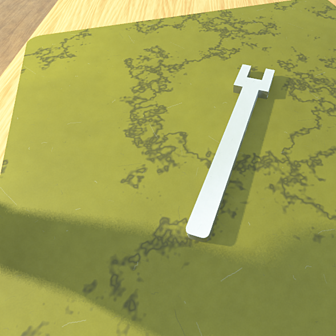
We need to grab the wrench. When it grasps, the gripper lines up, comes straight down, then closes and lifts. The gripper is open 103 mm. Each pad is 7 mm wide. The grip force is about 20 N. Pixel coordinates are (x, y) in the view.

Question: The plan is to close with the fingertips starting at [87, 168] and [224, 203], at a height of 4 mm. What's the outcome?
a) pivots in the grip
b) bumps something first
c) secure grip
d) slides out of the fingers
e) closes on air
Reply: a
